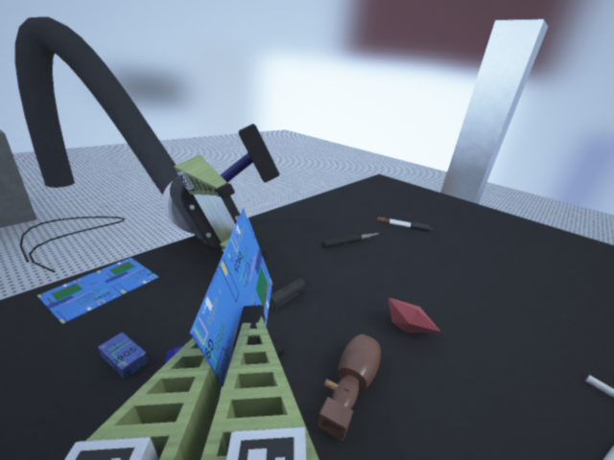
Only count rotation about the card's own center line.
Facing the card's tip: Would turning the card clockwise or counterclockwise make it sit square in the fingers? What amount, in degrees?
11° counterclockwise
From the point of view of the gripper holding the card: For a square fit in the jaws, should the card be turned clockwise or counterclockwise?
Clockwise
